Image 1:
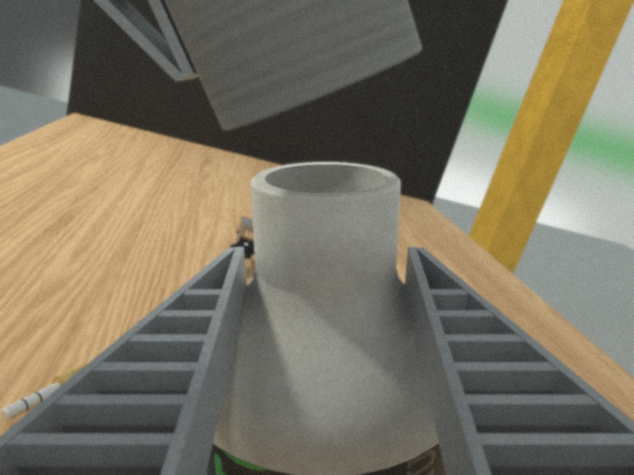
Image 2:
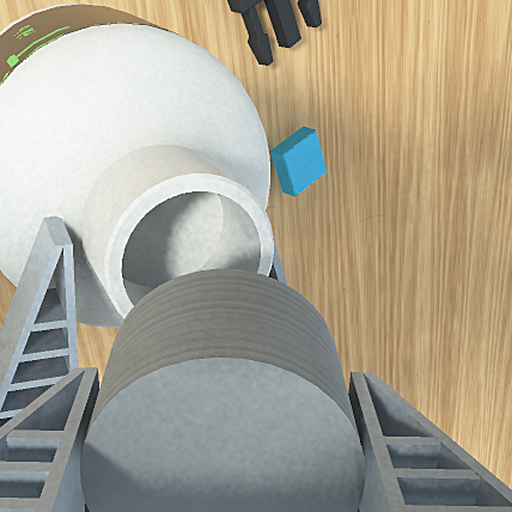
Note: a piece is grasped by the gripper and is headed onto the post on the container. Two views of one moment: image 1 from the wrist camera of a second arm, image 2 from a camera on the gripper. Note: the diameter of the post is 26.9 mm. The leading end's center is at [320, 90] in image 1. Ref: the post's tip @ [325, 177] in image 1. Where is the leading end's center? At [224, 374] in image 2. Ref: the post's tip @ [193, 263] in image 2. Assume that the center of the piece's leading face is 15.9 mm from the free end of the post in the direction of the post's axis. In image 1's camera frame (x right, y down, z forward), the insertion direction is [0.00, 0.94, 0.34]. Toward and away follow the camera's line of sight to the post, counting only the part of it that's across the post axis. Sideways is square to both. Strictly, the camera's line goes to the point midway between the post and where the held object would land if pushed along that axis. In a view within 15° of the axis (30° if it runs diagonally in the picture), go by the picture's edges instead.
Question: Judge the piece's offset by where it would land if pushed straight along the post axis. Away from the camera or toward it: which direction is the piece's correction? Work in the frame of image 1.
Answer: Away from the camera.

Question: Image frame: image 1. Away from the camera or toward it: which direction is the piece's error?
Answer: Toward the camera.

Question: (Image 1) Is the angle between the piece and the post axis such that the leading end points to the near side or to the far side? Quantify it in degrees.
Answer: near side, 1 deg
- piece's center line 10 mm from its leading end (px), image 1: [295, 23]
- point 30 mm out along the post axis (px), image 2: [275, 357]
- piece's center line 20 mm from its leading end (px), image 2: [222, 460]
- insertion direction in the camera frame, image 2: [-0.35, -0.47, 0.81]
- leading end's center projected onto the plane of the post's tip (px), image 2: [187, 324]
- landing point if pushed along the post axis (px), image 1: [321, 191]

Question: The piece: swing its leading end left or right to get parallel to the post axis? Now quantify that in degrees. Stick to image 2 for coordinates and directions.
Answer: left, 17 deg

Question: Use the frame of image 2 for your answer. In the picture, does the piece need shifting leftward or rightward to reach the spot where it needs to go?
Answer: It needs shifting rightward.

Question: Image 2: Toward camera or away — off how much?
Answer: 7.9 mm away from the camera.

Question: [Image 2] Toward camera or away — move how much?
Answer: 7.9 mm toward the camera.
